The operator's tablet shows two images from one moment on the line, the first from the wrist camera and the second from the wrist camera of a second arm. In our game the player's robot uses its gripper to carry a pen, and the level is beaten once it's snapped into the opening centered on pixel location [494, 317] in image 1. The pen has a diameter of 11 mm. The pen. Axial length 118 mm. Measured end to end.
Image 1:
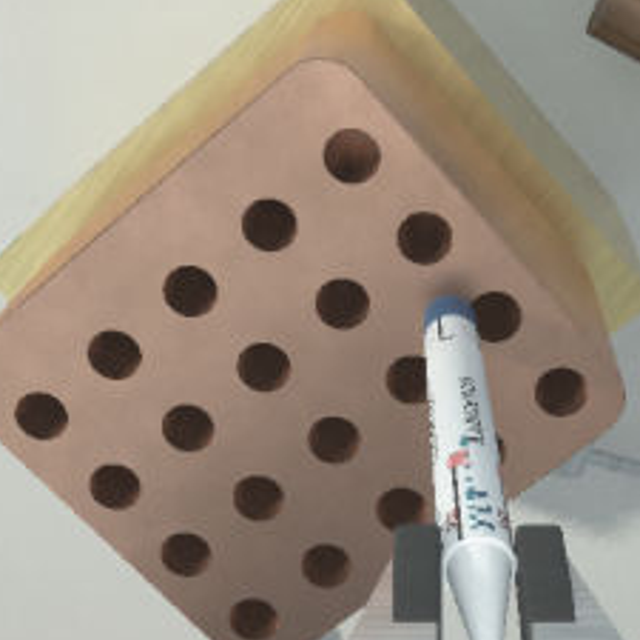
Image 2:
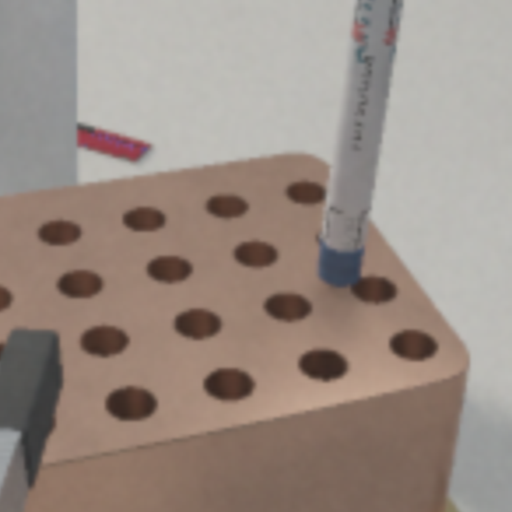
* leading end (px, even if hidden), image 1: (449, 318)
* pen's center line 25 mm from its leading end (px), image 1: (455, 367)
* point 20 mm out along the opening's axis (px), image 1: (497, 355)
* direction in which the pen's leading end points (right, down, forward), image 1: [-0.03, -0.34, 0.94]
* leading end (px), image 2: (338, 276)
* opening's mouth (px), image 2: (374, 289)
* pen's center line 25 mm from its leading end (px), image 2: (350, 193)
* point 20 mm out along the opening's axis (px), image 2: (381, 223)
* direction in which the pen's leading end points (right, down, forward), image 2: [-0.11, 0.88, 0.47]
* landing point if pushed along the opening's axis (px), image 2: (337, 280)
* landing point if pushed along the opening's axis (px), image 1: (449, 315)

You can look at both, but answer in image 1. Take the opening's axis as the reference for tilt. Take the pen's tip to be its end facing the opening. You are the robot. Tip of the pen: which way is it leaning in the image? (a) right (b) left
b

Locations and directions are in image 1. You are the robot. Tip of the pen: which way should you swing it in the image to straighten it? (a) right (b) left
a

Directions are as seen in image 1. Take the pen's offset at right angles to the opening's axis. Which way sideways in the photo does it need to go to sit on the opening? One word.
right

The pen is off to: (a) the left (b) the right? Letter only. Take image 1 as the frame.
a

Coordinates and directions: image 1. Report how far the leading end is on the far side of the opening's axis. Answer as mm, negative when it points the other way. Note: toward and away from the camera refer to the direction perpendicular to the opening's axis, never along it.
-0.6

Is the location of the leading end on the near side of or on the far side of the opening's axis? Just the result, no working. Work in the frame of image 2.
far side

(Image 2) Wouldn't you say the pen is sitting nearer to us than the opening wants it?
No
